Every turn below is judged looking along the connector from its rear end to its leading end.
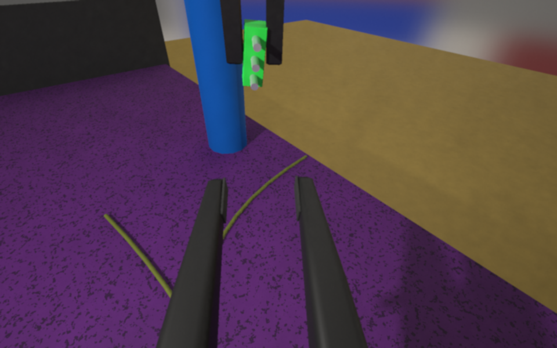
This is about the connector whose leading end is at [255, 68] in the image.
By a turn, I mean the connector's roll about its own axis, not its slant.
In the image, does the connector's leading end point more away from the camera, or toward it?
Toward
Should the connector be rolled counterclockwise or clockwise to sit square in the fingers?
Clockwise
